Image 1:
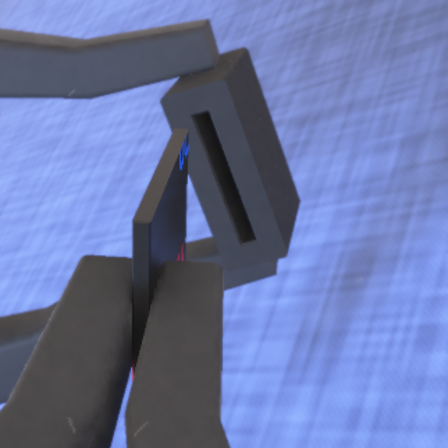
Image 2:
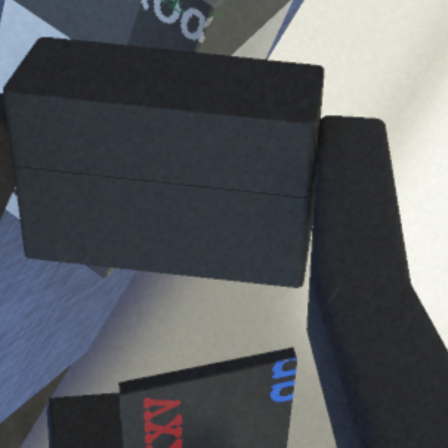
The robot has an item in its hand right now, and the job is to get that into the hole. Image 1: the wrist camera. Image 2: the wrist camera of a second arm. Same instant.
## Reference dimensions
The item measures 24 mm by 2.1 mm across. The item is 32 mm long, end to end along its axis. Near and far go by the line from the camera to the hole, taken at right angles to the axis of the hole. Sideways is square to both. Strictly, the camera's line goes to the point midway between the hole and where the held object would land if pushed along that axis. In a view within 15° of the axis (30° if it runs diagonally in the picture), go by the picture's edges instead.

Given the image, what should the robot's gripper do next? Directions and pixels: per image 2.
Swing the item's tail end 4.8 degrees toward the camera, pivoting on its leading end. Roll it 22.3 degrees counterclockwise, as seen from its tail end. Shift the item 5 mm left and 3 mm away from the camera. Then slide it straight in.
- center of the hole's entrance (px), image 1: (225, 180)
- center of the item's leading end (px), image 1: (180, 205)
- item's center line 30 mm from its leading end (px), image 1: (144, 307)
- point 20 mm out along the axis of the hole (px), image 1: (202, 228)
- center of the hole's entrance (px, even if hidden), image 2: (173, 239)
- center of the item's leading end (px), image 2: (210, 369)
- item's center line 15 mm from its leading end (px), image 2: (208, 433)
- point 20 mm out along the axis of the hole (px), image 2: (175, 350)
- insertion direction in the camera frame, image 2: [0.07, -0.86, -0.51]
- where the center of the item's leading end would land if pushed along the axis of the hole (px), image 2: (210, 251)
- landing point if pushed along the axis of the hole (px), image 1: (207, 156)

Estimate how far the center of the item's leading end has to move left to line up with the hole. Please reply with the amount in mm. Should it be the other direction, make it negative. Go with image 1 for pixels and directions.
-5

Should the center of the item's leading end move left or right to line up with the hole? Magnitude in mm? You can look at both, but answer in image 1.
right, 5 mm
